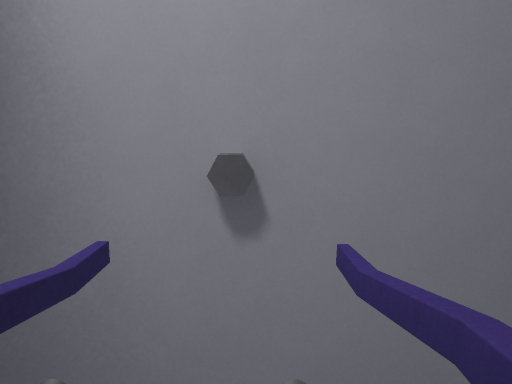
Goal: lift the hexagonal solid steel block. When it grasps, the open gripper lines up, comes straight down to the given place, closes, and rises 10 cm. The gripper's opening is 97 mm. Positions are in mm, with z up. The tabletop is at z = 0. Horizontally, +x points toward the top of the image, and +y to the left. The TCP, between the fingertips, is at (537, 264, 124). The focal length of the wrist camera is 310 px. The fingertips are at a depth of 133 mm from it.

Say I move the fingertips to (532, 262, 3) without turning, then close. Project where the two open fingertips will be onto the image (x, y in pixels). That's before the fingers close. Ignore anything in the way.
(178, 202) and (297, 204)

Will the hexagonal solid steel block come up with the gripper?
No
